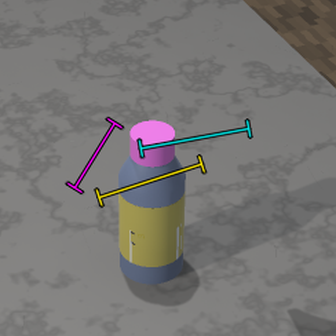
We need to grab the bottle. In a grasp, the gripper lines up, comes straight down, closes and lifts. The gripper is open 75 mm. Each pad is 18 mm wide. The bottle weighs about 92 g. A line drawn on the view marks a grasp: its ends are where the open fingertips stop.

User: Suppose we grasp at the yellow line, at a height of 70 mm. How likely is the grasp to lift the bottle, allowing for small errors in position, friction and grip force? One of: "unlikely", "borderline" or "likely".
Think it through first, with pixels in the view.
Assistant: Open fingertips: (99, 197) and (201, 164)
Way in: clear.
The fingers overlap it by 36 mm from their tips.
Width at the pads: 42 mm
Once gripped, the pads press on it head-on.
Weight: about 92 g
Center of mass: (151, 208), 0 mm horizontally from the middle of where it's gripped
The pads can hold that.
Answer: likely
